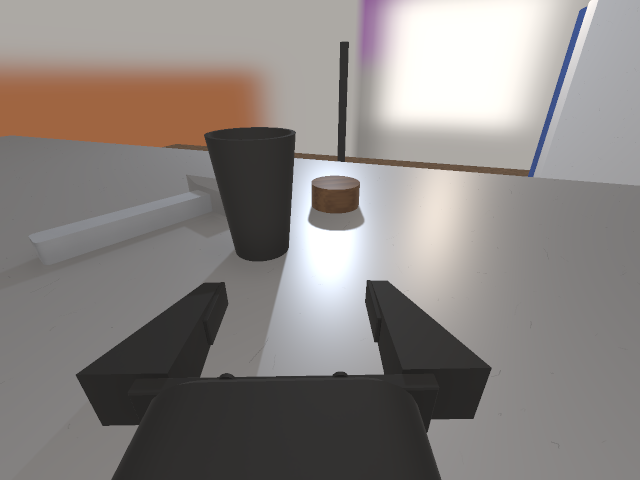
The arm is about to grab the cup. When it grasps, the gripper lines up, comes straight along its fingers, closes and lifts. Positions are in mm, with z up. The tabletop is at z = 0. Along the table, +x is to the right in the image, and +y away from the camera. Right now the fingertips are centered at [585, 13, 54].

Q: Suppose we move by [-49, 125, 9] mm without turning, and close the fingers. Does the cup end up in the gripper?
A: No.

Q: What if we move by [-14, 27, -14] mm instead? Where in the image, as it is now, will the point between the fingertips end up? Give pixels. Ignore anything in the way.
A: [278, 283]

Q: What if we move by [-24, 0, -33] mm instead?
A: [256, 340]

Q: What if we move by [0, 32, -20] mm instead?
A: [301, 286]
